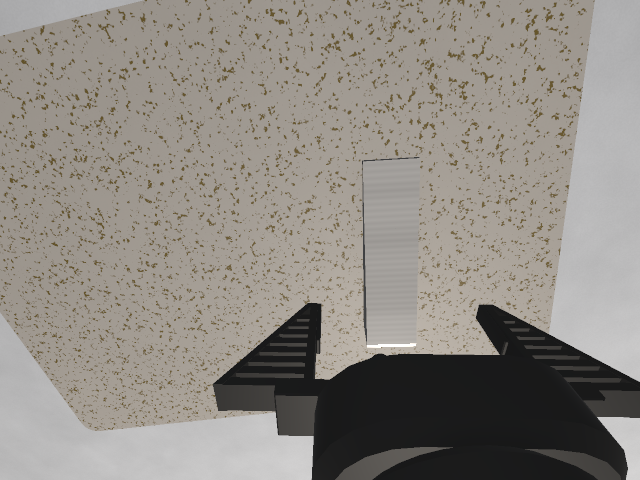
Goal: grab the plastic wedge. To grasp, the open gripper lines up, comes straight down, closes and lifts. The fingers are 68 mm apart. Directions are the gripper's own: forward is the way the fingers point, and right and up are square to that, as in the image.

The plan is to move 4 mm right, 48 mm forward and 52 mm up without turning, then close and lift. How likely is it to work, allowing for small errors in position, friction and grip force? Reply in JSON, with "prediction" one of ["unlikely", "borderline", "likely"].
{"prediction": "borderline"}

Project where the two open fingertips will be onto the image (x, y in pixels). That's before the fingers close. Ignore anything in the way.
(329, 168) and (464, 168)

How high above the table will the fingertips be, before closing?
4 mm
